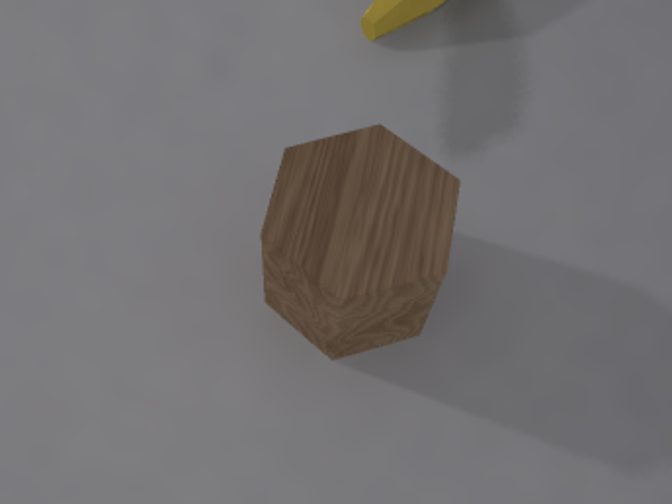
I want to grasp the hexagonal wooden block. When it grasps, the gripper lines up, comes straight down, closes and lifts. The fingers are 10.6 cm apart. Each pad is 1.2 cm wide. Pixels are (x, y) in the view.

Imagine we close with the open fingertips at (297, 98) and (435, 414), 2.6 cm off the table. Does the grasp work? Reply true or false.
true
